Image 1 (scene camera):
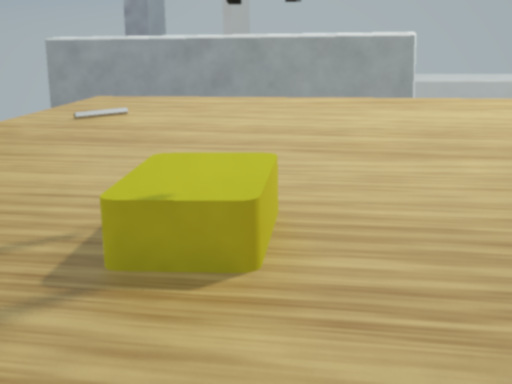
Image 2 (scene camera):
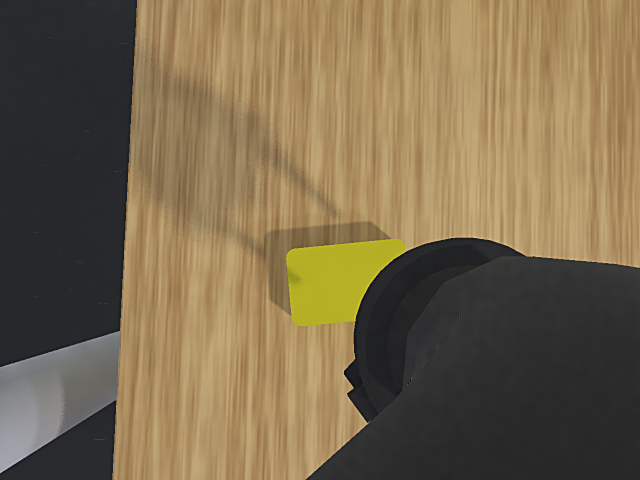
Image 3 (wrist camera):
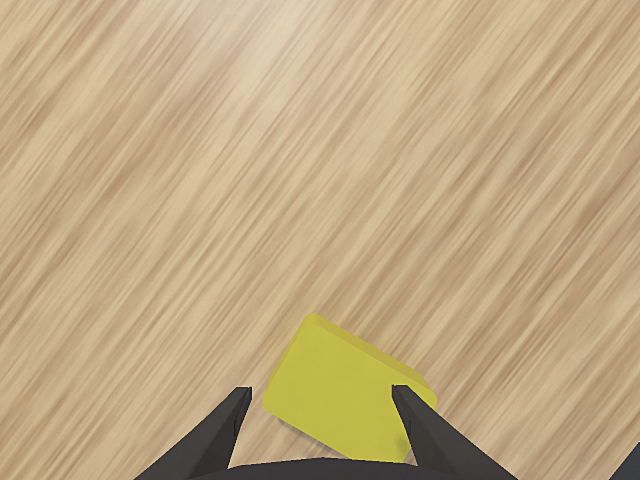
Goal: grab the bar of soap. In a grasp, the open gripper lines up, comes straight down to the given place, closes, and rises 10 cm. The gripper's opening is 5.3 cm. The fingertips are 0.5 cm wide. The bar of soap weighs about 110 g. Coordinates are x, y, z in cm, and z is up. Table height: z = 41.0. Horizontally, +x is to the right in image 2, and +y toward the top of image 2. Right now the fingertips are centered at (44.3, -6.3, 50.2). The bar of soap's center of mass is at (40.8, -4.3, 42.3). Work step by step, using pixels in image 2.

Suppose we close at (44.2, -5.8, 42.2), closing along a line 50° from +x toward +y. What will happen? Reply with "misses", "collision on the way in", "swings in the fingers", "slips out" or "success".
Open fingertips: (370, 328) and (414, 275)
Their height above the table: 1.2 cm
Way in: clear.
The fingers overlap it by 1.4 cm from their tips.
They meet a corner or a slope.
That's too steep for friction to hold.
Answer: slips out
